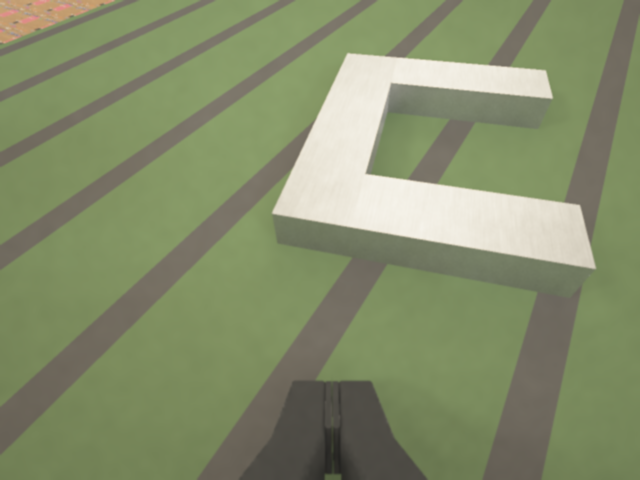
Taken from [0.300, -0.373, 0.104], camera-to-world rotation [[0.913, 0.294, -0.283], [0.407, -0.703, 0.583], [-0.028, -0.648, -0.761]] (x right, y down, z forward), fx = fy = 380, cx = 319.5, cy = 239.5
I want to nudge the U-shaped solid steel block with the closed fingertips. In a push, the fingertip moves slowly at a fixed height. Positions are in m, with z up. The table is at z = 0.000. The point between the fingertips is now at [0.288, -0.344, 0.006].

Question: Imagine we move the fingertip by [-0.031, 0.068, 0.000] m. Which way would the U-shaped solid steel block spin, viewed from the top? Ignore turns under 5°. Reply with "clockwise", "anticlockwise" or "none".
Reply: clockwise

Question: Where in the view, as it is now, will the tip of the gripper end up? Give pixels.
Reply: [326, 195]

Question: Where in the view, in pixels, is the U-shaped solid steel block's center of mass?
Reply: [408, 141]

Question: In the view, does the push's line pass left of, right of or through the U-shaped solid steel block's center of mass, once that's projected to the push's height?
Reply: Left of it

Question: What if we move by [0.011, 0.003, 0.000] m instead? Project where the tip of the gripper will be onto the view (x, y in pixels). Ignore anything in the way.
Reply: [377, 407]
